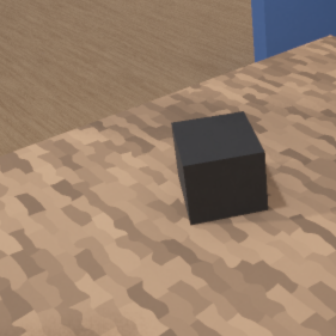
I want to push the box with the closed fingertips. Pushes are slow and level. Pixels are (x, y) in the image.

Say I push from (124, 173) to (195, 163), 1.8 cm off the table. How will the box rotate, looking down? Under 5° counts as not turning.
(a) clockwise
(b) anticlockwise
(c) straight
a
